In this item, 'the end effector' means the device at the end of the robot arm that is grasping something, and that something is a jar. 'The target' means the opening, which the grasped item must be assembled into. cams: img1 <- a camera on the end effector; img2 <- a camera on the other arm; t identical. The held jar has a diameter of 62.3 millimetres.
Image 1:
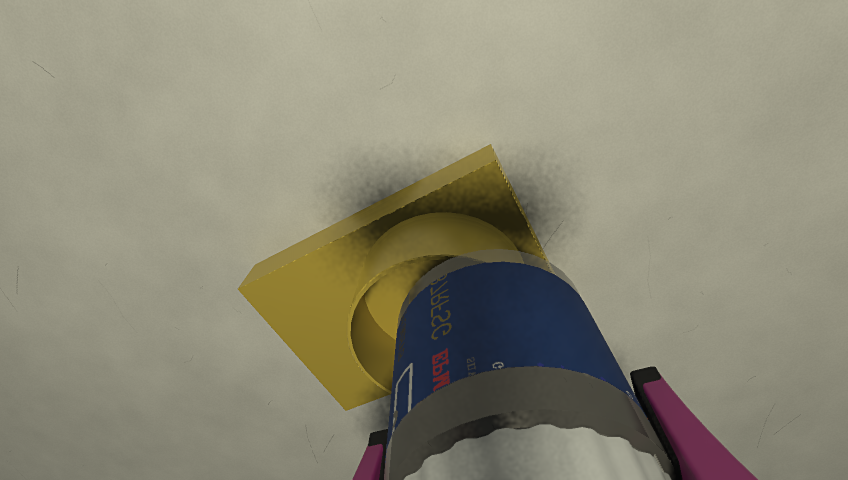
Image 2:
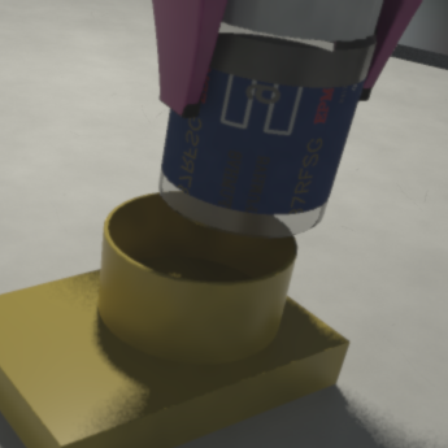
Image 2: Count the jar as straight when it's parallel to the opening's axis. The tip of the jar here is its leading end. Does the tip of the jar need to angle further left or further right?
Further right

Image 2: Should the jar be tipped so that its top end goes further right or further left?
left

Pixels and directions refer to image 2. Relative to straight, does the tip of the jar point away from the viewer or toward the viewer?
toward

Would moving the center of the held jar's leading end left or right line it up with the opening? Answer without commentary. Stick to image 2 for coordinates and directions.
left

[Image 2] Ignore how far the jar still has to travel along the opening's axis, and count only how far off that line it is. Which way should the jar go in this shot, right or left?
It should go left.

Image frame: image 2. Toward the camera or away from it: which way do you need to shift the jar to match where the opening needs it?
Toward

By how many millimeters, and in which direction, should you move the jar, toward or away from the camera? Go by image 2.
15.5 mm toward the camera
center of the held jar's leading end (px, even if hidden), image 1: [489, 327]
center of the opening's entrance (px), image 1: [443, 339]
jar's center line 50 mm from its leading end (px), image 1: [516, 460]
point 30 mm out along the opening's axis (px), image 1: [442, 404]
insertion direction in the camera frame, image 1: [0.04, -0.48, 0.88]
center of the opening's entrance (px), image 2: [200, 232]
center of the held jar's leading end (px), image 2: [239, 201]
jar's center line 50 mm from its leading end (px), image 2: [270, 63]
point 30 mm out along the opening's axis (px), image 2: [212, 154]
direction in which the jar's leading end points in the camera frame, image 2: [-0.10, 0.79, 0.60]
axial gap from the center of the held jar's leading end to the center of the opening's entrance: 7.3 mm
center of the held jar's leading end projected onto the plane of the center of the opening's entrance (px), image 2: [236, 219]
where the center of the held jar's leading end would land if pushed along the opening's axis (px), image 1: [487, 313]

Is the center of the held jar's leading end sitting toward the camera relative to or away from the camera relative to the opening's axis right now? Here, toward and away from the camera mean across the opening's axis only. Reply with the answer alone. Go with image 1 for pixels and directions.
toward

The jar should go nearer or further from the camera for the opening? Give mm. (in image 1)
Further, 10.8 mm.
